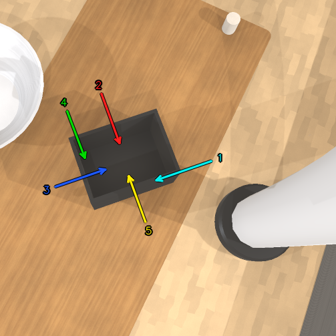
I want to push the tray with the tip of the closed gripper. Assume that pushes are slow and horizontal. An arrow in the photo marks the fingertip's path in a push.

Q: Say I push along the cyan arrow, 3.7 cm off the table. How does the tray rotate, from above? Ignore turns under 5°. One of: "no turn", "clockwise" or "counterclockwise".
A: clockwise
